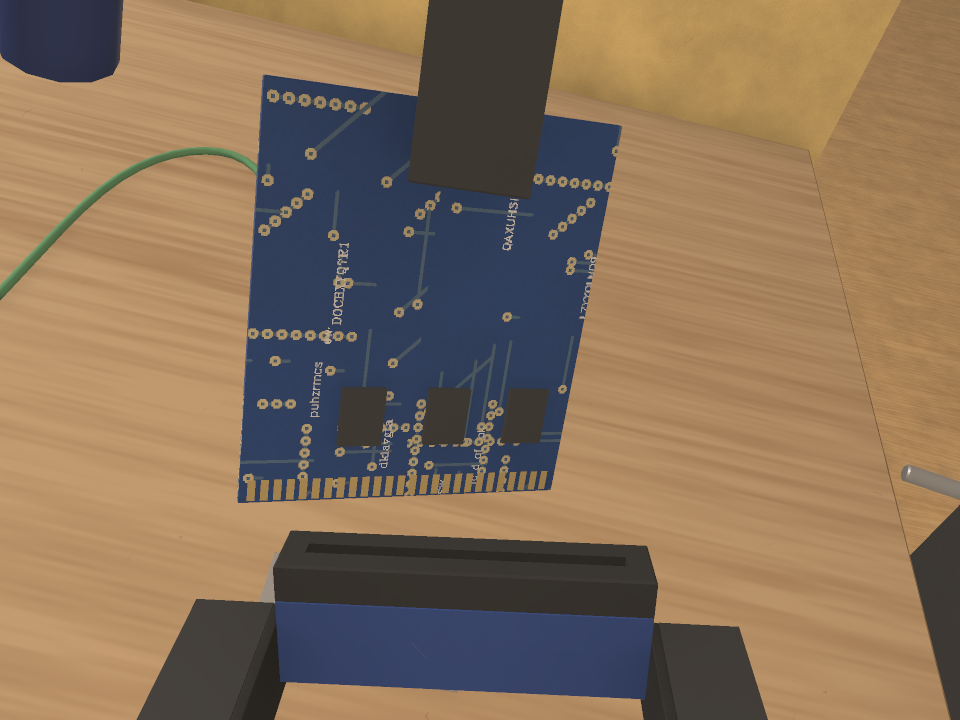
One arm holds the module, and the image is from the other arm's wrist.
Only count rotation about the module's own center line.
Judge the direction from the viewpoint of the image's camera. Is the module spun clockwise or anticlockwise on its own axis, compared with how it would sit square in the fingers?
Anticlockwise
